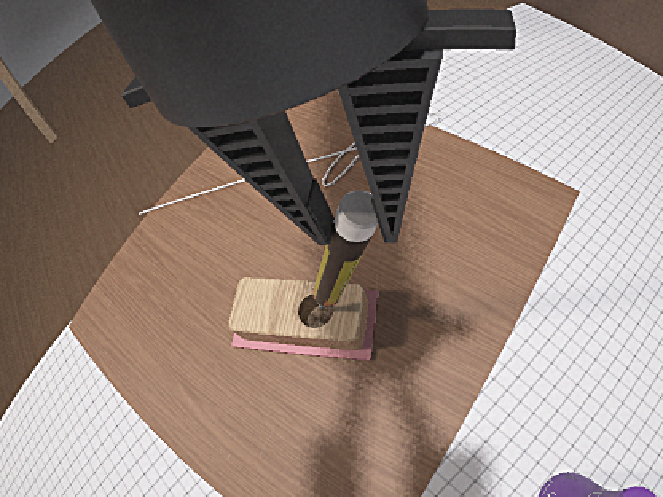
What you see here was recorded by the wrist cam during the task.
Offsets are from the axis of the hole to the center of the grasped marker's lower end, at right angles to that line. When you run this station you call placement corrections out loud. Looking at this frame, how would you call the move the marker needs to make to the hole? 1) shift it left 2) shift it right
1
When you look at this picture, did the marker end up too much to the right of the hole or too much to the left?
right
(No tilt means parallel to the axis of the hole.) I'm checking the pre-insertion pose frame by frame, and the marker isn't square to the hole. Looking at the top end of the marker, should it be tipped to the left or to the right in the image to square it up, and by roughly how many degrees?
To the left, about 21°
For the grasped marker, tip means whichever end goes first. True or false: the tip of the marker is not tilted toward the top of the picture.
False
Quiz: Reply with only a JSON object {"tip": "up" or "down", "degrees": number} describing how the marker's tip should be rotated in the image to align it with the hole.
{"tip": "down", "degrees": 3}
